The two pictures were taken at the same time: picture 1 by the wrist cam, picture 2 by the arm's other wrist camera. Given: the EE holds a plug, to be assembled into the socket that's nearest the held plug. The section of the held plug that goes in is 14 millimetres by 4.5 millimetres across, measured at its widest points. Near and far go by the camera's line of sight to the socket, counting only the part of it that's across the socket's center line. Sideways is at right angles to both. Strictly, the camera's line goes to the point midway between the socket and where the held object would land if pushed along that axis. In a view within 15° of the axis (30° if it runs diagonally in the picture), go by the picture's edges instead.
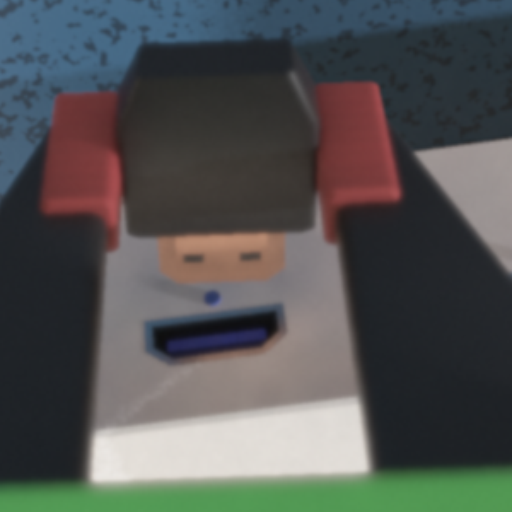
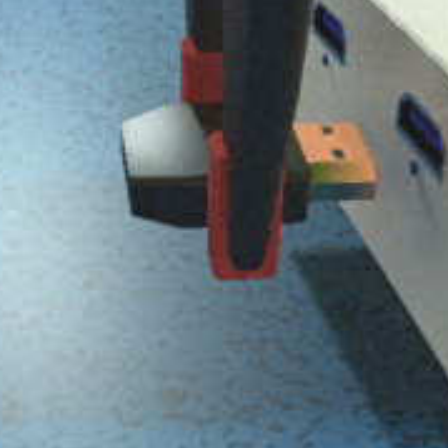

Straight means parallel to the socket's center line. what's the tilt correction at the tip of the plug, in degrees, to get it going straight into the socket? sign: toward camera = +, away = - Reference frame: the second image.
-5°

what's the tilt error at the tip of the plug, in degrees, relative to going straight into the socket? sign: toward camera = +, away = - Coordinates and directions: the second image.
+5°

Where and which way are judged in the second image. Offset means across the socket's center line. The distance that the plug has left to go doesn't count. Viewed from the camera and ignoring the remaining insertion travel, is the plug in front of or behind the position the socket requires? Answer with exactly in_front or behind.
behind

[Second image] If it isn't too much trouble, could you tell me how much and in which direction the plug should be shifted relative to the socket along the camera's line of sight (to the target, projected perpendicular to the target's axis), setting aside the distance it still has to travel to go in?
3.6 mm toward the camera

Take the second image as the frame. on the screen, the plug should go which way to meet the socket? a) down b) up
b

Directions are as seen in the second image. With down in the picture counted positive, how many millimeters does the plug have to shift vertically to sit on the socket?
-2.9 mm

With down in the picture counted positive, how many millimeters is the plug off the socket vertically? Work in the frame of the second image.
2.9 mm

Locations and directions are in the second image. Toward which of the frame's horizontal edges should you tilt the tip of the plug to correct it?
Toward the top edge

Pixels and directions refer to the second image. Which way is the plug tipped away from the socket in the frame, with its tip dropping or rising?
dropping
